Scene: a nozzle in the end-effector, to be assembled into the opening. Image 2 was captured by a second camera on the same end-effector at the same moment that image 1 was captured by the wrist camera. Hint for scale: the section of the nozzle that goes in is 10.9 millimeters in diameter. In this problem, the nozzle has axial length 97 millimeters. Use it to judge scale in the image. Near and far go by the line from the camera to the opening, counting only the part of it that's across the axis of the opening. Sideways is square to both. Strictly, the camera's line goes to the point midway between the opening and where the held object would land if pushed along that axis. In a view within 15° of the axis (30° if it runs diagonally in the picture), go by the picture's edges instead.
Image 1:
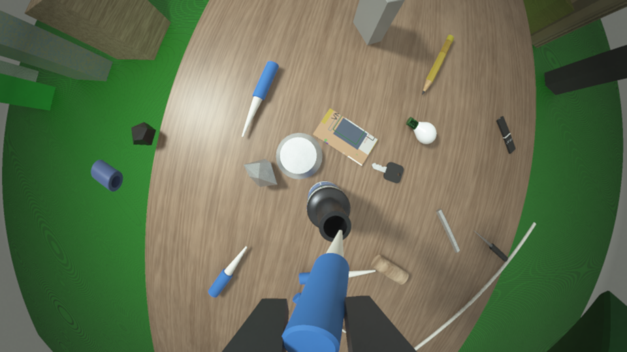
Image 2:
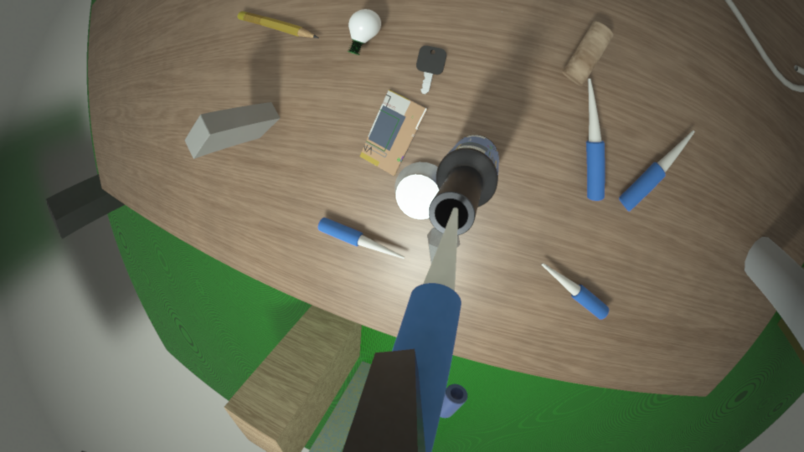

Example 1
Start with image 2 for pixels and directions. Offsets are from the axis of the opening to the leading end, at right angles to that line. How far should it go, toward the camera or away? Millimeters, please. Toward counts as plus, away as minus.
-4 mm
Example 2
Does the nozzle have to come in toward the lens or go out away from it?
out
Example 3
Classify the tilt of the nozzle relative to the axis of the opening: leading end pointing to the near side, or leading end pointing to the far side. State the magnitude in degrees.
near side, 9.4 degrees
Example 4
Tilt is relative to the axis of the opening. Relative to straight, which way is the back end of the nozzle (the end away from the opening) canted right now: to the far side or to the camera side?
Far side
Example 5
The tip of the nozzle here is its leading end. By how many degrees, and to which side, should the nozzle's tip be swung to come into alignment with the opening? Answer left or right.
6.4 degrees, right
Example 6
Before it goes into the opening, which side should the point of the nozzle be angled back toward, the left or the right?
It should be angled back toward the right.
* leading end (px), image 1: [340, 231]
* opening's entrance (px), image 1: [335, 227]
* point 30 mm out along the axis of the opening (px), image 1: [340, 242]
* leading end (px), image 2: [455, 209]
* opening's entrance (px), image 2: [451, 214]
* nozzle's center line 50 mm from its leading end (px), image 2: [435, 300]
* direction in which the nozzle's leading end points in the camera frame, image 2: [0.26, -0.58, 0.77]
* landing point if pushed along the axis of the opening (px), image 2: [456, 208]
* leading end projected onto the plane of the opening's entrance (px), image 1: [340, 230]
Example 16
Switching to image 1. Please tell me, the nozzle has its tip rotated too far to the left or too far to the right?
Too far to the right.
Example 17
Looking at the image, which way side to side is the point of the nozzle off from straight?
Right
